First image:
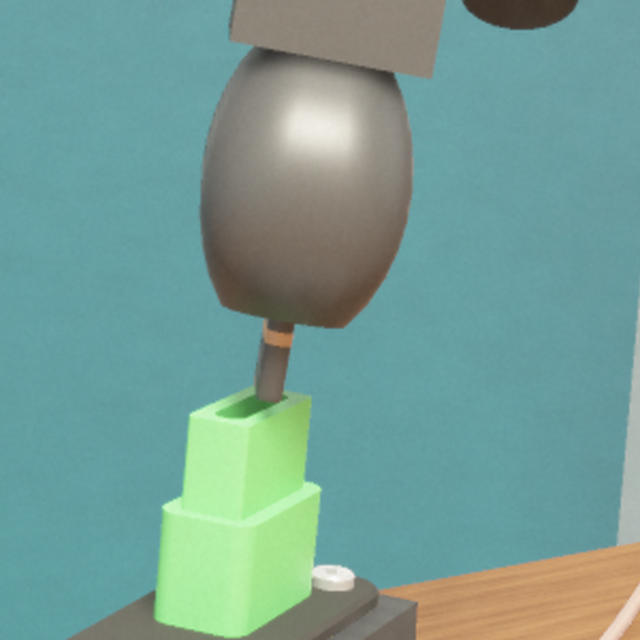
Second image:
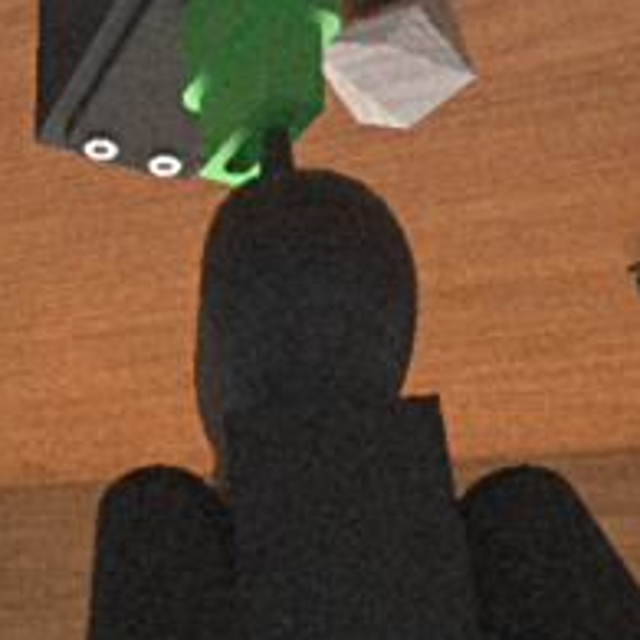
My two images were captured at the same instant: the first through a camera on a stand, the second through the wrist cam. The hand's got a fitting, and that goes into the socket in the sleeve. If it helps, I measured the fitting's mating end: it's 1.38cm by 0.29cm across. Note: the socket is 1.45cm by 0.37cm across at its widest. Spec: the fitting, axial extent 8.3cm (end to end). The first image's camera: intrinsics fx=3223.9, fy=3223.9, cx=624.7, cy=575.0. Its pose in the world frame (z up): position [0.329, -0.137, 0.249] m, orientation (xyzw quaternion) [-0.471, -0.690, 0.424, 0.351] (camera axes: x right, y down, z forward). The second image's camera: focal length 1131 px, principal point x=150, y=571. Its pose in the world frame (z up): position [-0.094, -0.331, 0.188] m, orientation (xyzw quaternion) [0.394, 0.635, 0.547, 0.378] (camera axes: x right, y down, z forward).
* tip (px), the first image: x=267, y=391
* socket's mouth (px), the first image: x=251, y=405
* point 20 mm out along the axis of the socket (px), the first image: x=268, y=228
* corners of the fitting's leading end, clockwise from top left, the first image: x=253, y=379, x=278, y=383, x=280, y=403, x=255, y=399
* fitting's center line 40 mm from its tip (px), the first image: x=330, y=32
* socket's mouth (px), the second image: x=259, y=142
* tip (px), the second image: x=271, y=162
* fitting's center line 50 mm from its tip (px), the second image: x=325, y=561
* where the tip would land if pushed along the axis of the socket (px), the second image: x=271, y=148
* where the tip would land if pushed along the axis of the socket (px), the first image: x=265, y=409

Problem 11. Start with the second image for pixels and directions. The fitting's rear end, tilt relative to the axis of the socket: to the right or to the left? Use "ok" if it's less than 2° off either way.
right

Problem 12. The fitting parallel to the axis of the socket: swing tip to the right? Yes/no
yes

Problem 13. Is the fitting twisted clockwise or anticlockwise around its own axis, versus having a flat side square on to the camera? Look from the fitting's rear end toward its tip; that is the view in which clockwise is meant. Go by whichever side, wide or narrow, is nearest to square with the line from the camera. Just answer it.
clockwise

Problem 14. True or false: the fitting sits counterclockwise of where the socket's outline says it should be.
True.

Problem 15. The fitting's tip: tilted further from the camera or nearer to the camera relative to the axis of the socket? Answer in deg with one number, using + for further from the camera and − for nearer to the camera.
+4

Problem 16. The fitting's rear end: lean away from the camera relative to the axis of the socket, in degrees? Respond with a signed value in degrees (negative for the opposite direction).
-4

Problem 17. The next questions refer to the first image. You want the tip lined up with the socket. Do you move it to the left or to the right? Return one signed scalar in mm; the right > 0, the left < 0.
-1.5

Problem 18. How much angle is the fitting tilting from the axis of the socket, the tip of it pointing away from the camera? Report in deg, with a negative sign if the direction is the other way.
-4
